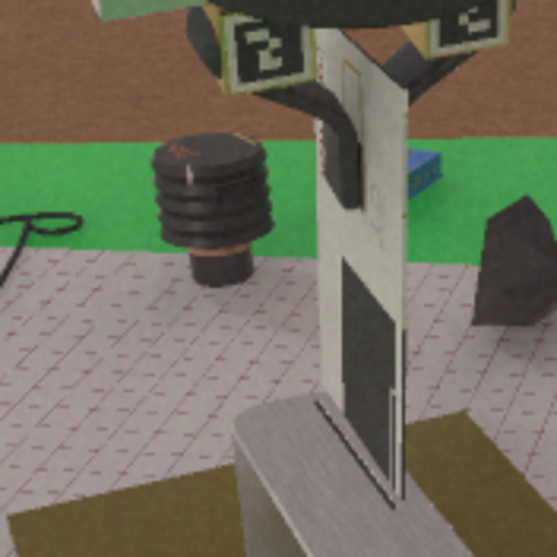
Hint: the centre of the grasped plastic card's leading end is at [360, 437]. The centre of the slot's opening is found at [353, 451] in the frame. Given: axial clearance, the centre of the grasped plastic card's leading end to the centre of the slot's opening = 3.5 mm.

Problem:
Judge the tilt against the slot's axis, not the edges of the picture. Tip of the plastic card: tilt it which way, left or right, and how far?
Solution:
4° to the right

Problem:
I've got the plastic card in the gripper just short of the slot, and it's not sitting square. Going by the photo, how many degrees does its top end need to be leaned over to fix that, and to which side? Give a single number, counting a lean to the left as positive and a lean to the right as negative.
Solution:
4°

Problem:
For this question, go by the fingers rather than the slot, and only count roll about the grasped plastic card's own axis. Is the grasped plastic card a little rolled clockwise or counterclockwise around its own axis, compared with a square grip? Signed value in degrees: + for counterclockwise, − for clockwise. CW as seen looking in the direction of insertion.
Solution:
0

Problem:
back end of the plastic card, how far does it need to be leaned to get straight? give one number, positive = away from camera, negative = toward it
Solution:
+2°

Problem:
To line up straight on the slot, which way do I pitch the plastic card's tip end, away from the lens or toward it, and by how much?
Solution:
Toward the lens, 2°

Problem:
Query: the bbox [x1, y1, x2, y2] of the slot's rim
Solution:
[314, 402, 397, 507]

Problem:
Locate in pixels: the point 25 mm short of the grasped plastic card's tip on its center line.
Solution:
[359, 331]

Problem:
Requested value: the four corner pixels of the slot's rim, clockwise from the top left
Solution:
[314, 403], [320, 402], [397, 506], [390, 507]

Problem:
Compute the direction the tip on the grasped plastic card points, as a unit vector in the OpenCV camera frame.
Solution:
[-0.06, 0.89, 0.44]

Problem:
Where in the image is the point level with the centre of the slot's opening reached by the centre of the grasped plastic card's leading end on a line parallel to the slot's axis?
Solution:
[361, 451]
